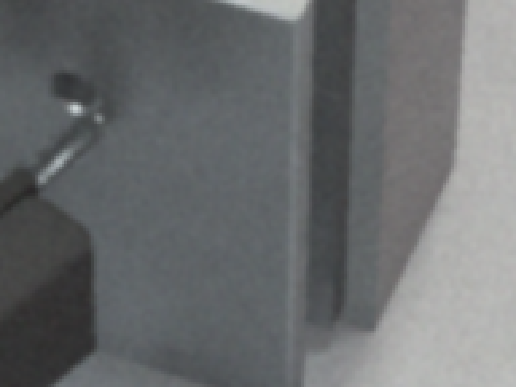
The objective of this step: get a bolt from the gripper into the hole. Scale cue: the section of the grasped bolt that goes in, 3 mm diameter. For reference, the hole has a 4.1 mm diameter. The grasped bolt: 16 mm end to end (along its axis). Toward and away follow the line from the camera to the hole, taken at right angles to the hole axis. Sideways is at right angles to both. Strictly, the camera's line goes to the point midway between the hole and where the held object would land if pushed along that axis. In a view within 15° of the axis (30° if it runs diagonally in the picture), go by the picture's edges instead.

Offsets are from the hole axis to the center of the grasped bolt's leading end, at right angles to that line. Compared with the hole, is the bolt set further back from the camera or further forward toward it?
Further back
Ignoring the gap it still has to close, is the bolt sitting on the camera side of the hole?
No
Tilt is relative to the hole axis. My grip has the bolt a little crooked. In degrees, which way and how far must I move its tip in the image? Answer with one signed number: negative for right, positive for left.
20°
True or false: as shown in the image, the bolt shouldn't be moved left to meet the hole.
False
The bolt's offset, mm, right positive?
3 mm
